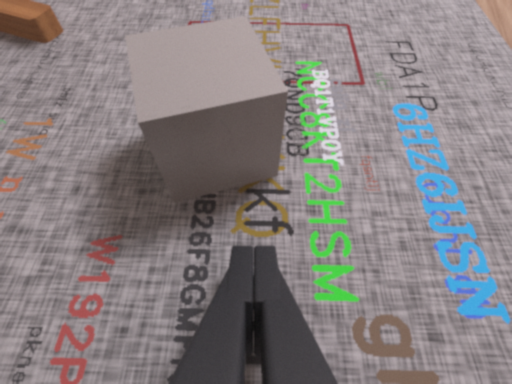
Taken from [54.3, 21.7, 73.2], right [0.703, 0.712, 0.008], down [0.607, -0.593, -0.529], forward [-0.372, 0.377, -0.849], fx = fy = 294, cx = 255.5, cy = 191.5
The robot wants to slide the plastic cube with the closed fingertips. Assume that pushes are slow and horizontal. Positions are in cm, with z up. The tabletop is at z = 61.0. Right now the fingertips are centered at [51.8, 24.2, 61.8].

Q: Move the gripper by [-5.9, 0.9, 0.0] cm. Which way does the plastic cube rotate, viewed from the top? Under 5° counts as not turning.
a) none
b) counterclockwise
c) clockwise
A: c
